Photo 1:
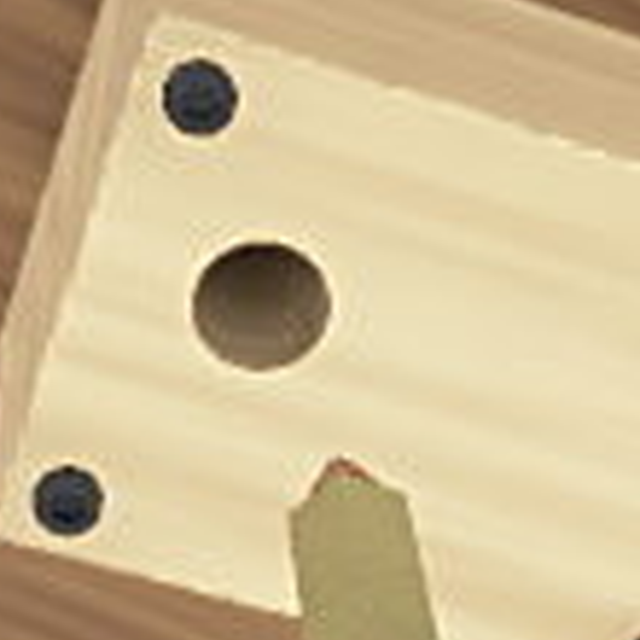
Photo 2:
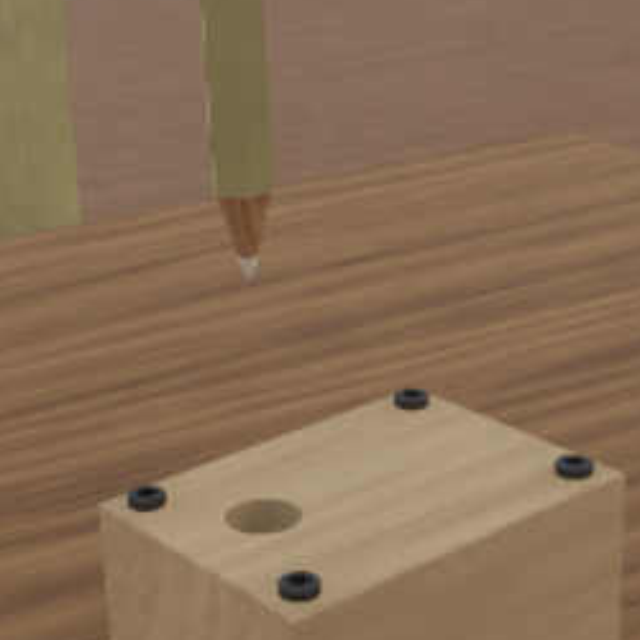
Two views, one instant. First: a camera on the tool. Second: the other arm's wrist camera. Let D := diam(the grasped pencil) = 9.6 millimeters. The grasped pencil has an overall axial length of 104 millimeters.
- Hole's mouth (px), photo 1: [261, 306]
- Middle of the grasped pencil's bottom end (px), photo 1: [337, 457]
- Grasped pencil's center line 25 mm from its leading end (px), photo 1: [366, 611]
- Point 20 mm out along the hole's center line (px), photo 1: [275, 401]
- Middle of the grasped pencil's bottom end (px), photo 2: [249, 276]
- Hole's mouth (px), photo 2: [263, 516]
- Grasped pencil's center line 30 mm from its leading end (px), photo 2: [235, 74]
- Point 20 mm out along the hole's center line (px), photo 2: [256, 394]
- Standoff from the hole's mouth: 3.7 cm
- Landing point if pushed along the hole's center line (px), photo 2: [261, 503]
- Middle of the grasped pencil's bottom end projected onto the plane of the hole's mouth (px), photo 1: [303, 275]
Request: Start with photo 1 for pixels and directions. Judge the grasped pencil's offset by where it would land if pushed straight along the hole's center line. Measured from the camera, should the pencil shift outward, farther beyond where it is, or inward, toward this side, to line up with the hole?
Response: Outward
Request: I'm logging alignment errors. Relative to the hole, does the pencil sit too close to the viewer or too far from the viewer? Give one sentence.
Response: It sits too close to the viewer.
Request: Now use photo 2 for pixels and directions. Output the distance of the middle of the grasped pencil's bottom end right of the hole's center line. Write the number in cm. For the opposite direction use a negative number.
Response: 0.0
